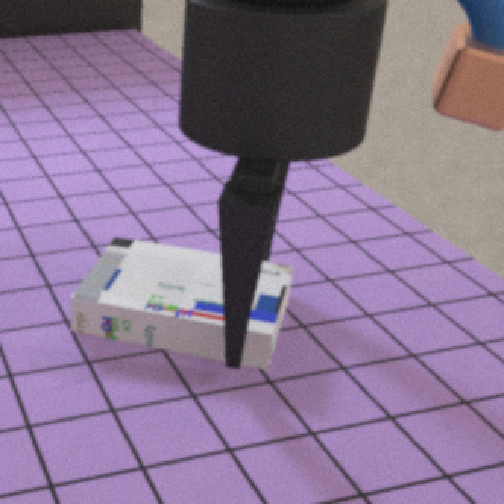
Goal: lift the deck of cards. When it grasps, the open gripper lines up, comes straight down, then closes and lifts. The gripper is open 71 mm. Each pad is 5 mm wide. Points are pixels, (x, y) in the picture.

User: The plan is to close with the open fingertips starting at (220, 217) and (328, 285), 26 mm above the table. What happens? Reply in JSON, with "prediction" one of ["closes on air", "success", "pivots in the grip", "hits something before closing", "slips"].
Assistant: {"prediction": "closes on air"}
